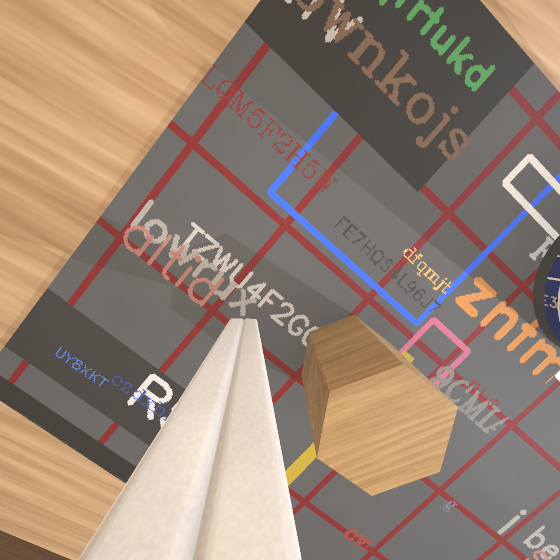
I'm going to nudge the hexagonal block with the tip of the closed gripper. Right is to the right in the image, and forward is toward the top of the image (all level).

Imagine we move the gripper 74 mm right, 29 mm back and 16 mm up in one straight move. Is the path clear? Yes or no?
No
